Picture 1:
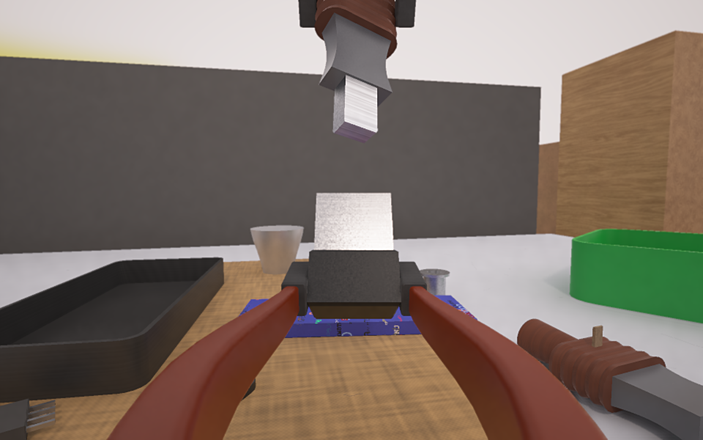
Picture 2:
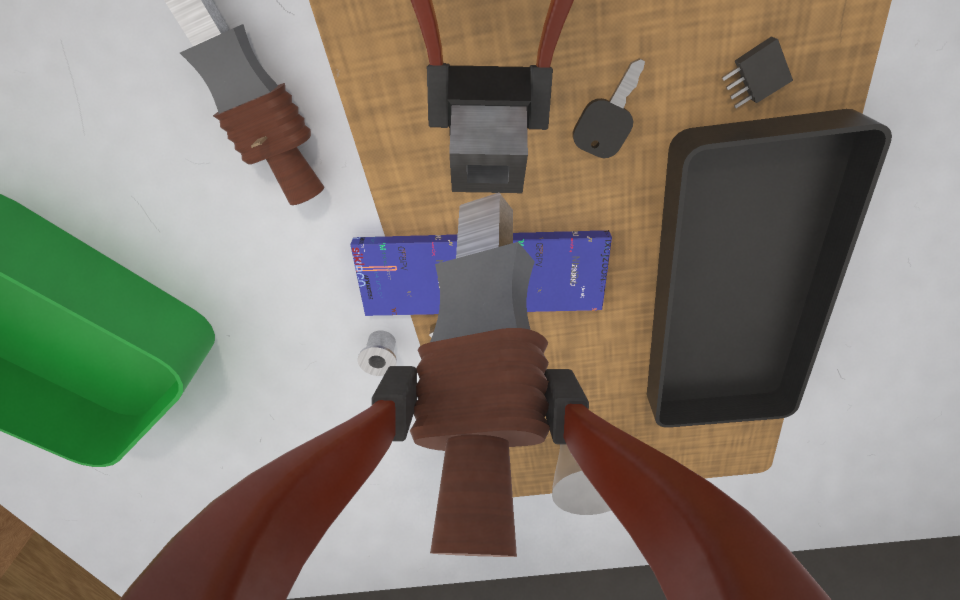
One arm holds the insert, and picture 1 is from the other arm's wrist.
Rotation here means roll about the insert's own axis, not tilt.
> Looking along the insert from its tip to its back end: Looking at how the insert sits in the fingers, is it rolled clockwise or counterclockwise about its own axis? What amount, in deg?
clockwise, 29°

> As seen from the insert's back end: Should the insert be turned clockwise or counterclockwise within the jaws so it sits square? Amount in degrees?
clockwise, 29°

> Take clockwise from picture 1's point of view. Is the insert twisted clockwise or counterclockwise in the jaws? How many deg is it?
clockwise, 29°

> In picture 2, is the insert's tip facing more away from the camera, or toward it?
away

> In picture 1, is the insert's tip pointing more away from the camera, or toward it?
toward
